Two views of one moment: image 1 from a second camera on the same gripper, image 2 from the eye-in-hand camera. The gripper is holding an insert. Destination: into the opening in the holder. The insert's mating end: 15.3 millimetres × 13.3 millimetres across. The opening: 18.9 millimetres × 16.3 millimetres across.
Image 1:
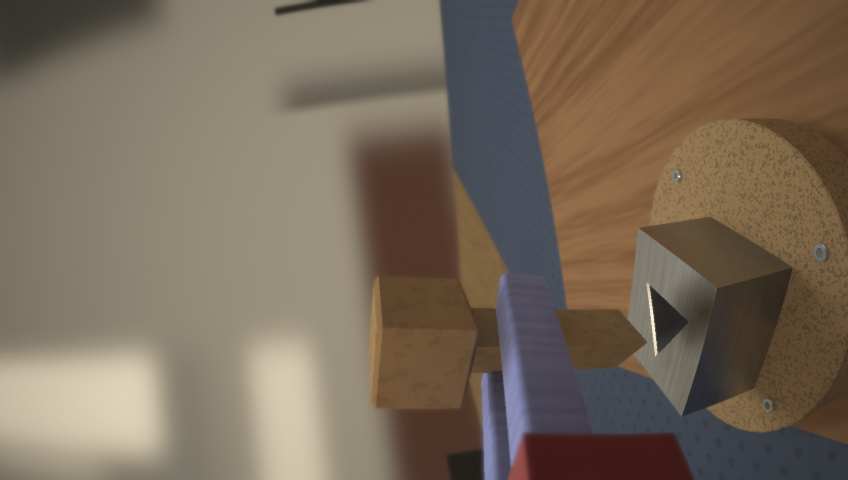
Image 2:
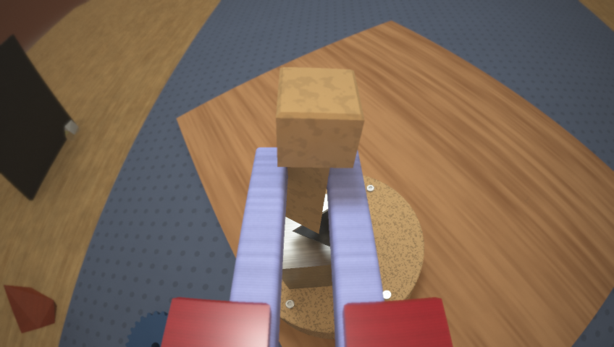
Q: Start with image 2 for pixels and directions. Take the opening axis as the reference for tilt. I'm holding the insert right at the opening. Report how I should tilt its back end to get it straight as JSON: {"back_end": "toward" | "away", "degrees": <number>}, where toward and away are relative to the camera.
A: {"back_end": "away", "degrees": 4}
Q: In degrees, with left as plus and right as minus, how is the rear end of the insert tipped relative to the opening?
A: -12°
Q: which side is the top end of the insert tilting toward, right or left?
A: right
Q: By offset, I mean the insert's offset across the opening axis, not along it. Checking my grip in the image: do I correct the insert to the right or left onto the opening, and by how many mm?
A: Right, 3.5 mm
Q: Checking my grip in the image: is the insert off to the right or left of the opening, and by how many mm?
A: Left, 3.5 mm
